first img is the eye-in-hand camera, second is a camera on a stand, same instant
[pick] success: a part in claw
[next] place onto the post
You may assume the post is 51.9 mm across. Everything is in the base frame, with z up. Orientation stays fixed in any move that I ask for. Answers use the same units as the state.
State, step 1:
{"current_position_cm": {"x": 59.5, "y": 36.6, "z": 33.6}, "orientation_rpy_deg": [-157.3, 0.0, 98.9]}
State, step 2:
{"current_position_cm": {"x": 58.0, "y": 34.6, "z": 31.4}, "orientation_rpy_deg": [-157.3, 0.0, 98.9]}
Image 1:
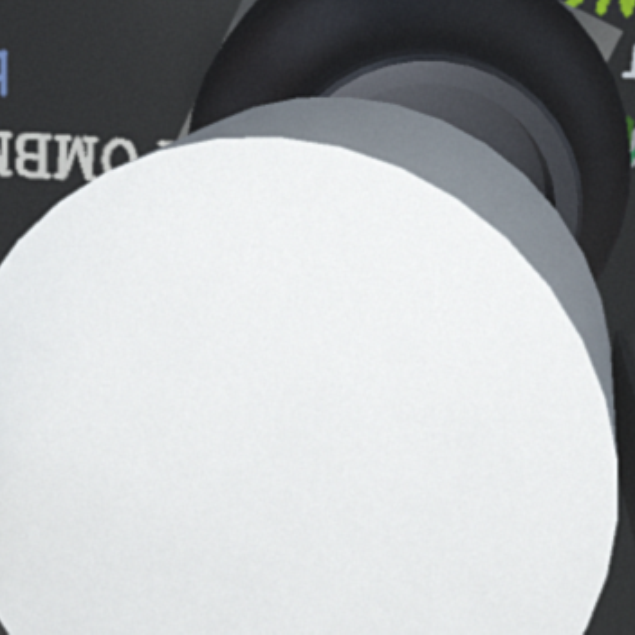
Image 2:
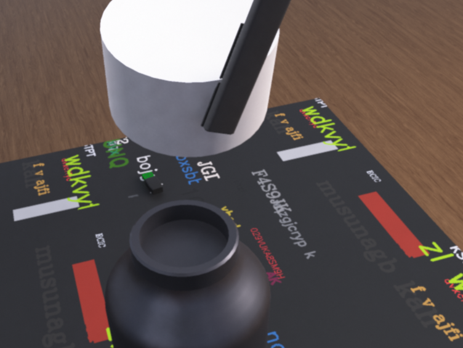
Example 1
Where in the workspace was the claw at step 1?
{"x": 59.5, "y": 36.6, "z": 33.6}

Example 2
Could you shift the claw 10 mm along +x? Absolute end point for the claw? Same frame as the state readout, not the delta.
{"x": 59.0, "y": 34.6, "z": 31.4}

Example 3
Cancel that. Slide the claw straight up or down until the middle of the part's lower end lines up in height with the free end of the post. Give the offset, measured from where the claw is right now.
{"x": 0.0, "y": 0.0, "z": -8.2}
